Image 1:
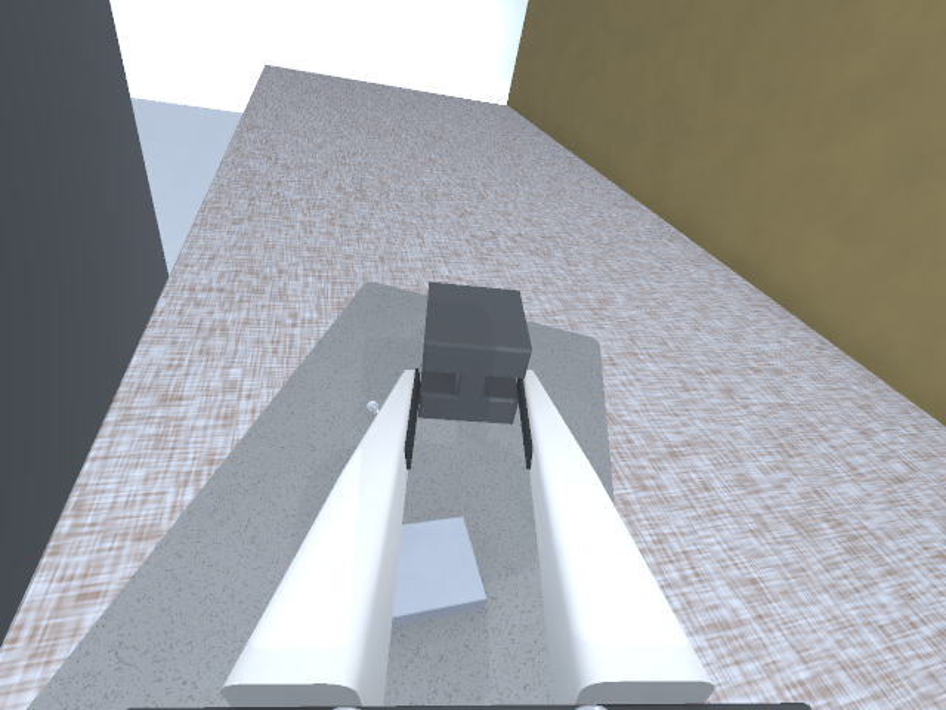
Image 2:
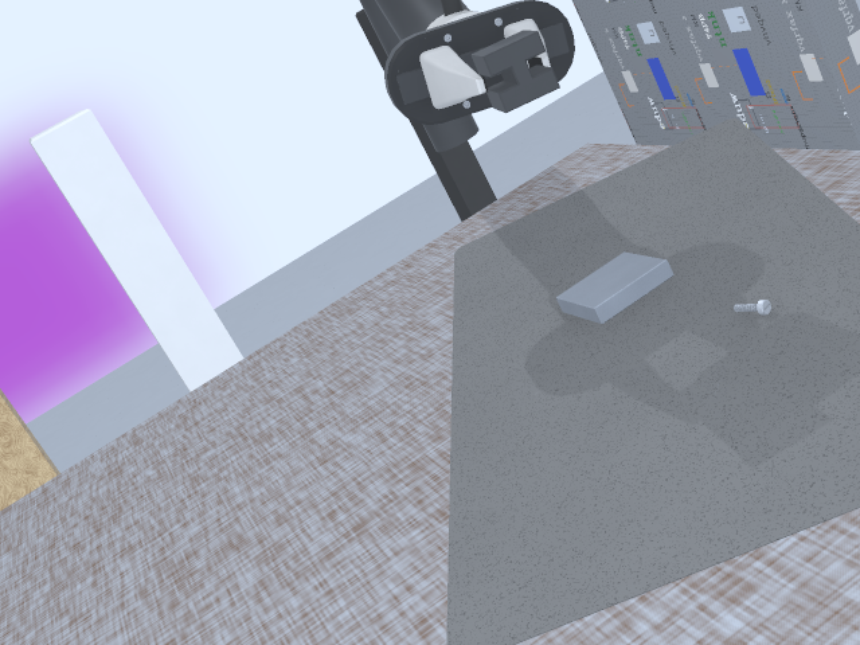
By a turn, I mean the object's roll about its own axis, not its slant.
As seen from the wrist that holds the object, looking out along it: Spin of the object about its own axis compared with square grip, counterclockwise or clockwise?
clockwise
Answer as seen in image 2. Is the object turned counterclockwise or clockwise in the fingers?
counterclockwise
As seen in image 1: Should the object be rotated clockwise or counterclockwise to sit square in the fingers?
counterclockwise
